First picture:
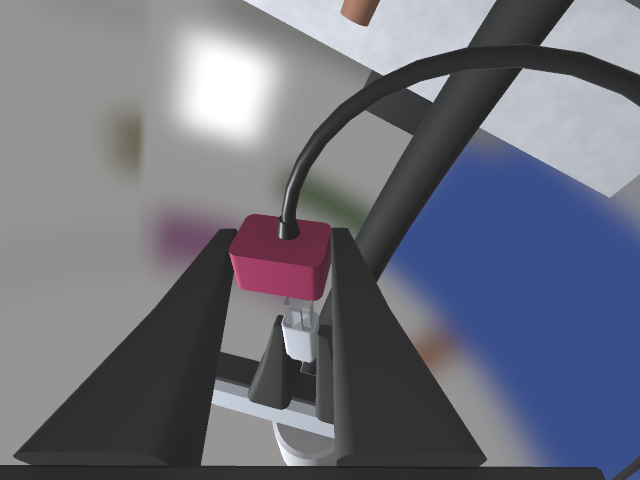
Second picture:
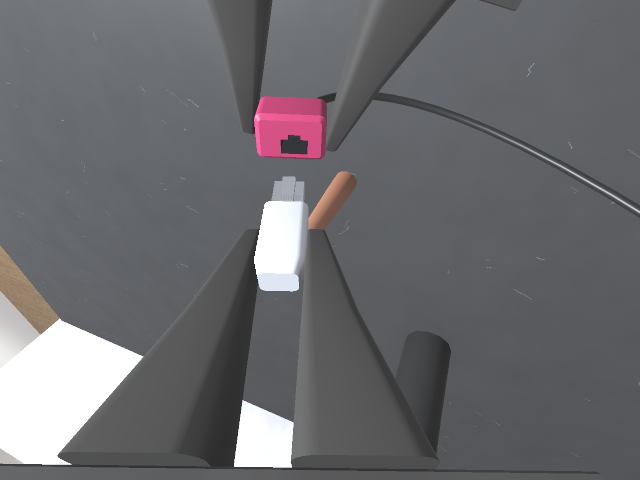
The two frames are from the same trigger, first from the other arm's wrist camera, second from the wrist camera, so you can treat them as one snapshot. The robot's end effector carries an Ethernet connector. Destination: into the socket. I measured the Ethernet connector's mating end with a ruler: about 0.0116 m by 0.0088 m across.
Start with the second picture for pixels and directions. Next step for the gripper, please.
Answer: Move the Ethernet connector 4.3 mm nearer to the camera. Then push it straight in.
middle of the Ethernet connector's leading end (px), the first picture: [298, 300]
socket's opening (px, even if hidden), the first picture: [292, 269]
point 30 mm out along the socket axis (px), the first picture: [296, 315]
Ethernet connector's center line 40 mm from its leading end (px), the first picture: [302, 345]
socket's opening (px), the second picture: [294, 147]
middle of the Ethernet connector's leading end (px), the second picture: [290, 187]
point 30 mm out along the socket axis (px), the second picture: [289, 186]
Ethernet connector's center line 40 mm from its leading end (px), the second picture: [280, 263]
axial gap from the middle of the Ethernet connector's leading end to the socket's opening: 24.5 mm
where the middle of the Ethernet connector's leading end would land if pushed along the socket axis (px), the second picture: [293, 155]
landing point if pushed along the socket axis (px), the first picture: [294, 261]
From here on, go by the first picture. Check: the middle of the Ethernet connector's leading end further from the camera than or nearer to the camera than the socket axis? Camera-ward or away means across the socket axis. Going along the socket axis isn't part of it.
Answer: further
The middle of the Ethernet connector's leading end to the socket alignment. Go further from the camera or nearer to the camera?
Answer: nearer
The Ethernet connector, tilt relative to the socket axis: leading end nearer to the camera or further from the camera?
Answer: nearer
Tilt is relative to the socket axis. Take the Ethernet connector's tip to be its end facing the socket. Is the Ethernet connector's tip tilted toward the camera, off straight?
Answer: Yes.
